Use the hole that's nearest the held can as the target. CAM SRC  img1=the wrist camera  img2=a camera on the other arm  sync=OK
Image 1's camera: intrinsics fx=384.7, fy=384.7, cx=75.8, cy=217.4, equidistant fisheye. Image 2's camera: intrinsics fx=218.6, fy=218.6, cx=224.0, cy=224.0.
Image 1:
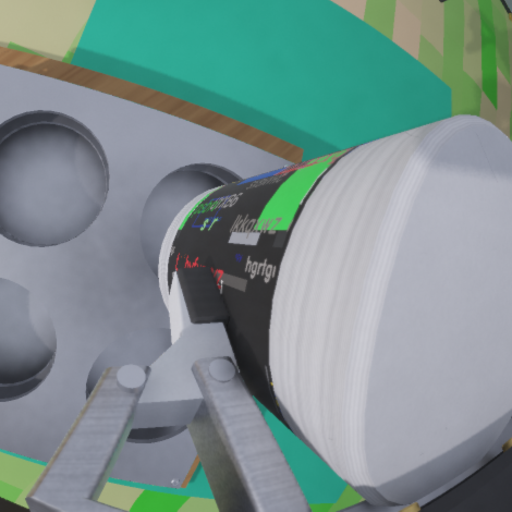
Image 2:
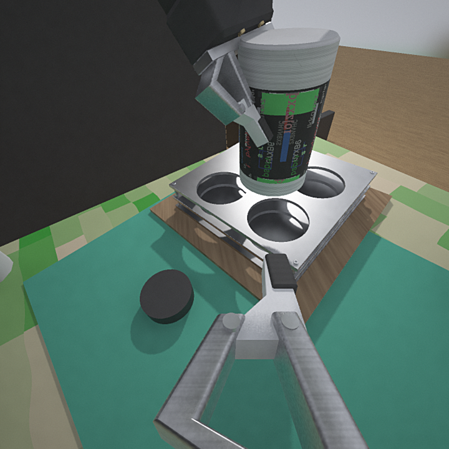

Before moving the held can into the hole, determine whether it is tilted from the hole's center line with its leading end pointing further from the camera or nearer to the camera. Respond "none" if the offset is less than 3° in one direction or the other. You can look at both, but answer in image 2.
none

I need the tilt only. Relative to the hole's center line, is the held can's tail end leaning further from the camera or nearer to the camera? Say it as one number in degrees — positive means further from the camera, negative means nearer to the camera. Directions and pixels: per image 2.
0

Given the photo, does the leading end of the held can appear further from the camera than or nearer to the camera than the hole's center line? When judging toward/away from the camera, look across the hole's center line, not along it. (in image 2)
Further

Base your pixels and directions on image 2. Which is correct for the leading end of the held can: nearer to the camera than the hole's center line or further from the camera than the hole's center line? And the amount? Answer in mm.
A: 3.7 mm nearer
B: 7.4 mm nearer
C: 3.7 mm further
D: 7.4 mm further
D
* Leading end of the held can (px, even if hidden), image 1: [235, 266]
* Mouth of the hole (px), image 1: [205, 230]
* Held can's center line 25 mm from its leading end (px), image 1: [264, 273]
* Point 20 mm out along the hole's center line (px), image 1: [220, 230]
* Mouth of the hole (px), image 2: [277, 217]
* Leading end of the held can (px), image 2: [271, 177]
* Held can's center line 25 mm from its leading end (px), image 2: [273, 154]
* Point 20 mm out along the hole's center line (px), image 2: [279, 204]
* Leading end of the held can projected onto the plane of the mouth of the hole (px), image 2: [267, 211]
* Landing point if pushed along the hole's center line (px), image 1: [197, 257]
